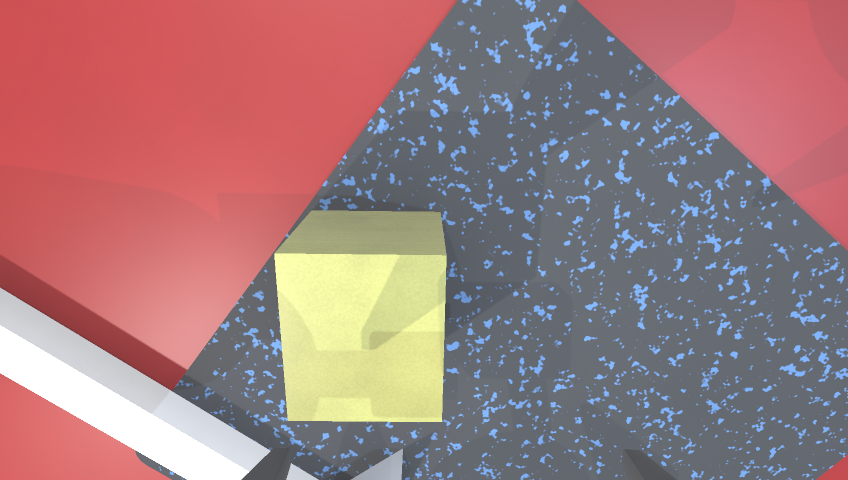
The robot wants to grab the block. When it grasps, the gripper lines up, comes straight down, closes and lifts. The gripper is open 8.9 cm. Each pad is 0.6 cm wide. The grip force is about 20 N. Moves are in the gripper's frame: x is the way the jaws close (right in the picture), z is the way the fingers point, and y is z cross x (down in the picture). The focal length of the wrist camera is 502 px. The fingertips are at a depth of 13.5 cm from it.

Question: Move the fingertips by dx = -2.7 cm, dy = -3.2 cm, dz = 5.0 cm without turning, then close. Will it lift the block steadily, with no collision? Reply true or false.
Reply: true
